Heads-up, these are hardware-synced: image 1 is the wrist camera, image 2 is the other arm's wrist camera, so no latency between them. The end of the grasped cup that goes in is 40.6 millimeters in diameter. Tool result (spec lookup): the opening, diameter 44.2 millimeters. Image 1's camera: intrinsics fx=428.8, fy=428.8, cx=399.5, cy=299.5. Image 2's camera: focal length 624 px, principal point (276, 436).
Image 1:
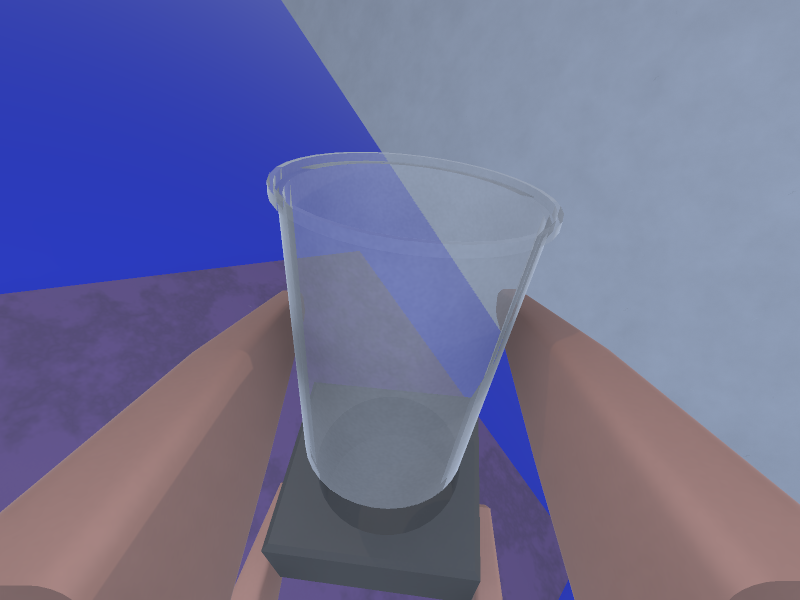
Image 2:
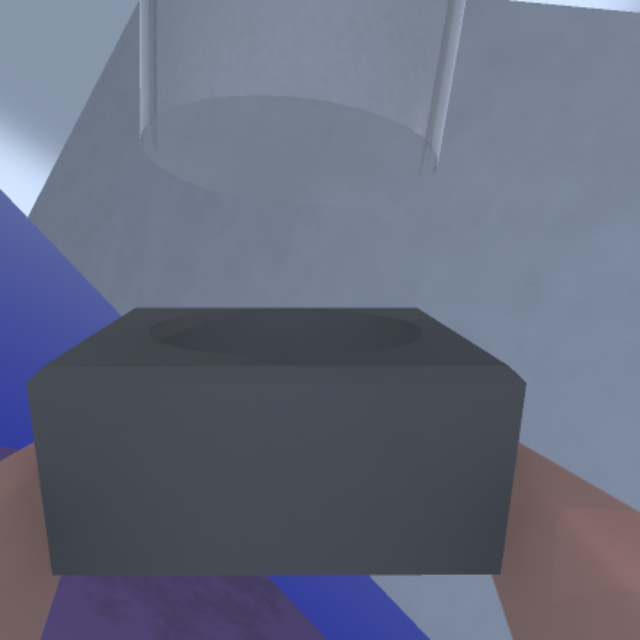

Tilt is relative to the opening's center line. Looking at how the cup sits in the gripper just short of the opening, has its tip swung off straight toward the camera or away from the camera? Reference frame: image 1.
Its tip has swung 13° toward the camera.
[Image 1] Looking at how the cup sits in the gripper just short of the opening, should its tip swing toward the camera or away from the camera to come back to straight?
Its tip should swing 13° away from the camera.
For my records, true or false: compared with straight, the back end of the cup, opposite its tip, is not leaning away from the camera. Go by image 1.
False
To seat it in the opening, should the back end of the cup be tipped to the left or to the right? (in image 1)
left
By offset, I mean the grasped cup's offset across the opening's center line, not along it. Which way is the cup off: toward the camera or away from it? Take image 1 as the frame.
Toward the camera, 5.7 mm.
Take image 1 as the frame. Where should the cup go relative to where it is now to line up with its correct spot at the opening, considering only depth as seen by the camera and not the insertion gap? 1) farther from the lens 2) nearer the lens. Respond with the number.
1
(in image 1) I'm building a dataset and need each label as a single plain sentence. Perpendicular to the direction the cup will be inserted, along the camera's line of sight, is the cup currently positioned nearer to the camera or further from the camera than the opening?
It is positioned nearer to the camera.
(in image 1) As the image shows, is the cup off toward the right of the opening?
No
